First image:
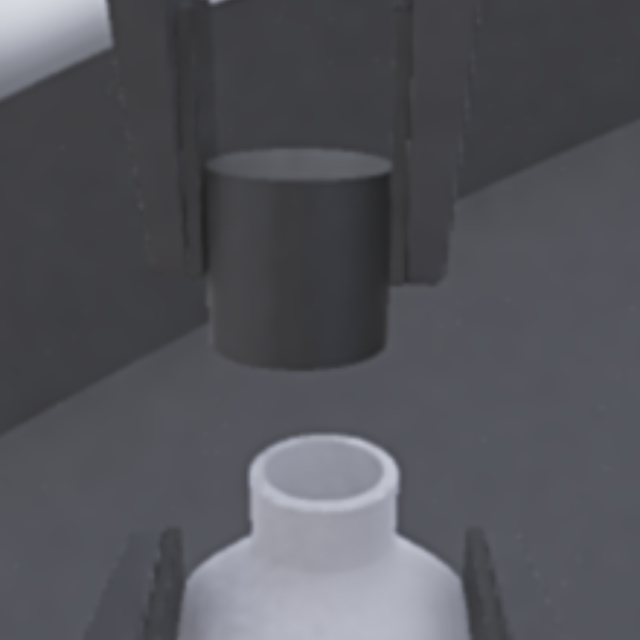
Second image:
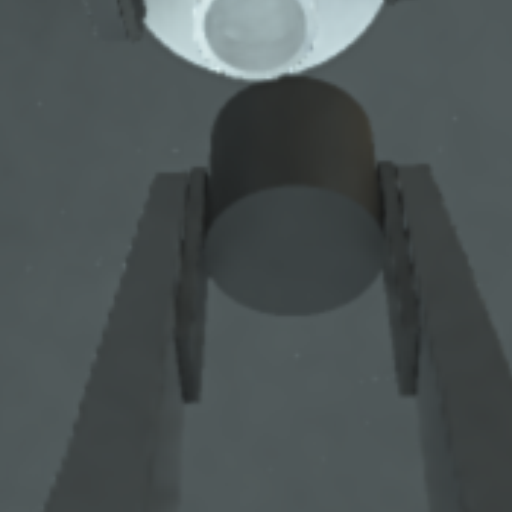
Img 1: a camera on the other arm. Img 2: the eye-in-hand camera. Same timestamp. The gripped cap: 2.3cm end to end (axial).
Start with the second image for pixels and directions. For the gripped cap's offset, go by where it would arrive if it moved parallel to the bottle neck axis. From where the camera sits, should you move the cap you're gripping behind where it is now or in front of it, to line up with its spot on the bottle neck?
In front
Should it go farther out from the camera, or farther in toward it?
Farther in toward the camera, 12.2 mm.
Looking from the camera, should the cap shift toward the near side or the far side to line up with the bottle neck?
Near side
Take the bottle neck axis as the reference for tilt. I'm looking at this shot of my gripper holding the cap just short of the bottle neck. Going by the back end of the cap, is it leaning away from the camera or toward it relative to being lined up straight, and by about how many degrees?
Away from the camera, 5.2°
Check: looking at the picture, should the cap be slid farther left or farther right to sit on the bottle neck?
Farther left
